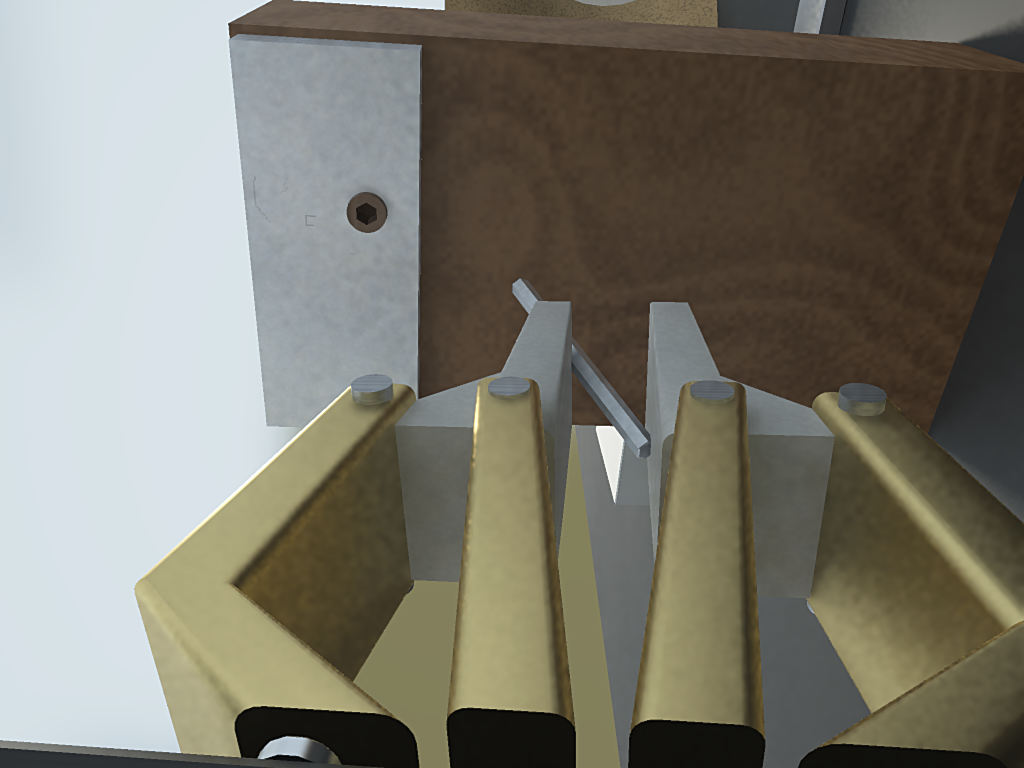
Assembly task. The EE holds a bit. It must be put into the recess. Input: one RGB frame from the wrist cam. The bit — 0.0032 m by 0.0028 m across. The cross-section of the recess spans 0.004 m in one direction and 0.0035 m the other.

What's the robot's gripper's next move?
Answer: Tilt the bit's back end 22 deg left and 7 deg to the near side, pivoting on its tip. Twist it 6 deg clockwise, as seen from its back end. Move the bit 0.0269 m left and 0.0054 m to the near side. Then push it straight in.
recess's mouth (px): [366, 214]
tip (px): [519, 285]
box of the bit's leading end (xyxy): [511, 277, 527, 293]
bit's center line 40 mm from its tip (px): [639, 440]
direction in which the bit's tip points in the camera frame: [-0.39, -0.60, 0.70]
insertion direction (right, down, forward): [-0.04, -0.50, 0.86]
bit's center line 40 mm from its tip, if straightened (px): [534, 413]
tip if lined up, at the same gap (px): [358, 237]
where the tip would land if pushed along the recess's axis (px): [516, 259]
